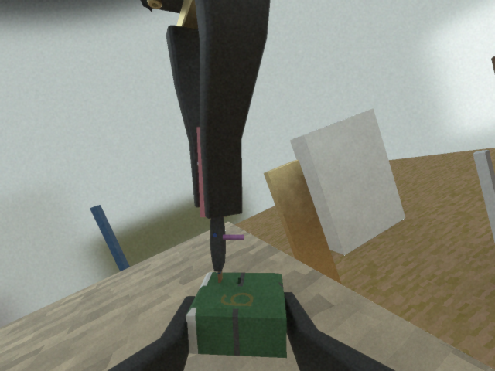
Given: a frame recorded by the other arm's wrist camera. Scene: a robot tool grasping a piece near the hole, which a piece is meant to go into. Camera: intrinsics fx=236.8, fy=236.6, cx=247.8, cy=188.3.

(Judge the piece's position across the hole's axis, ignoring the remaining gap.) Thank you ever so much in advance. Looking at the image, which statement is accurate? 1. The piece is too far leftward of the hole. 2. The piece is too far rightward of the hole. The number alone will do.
1
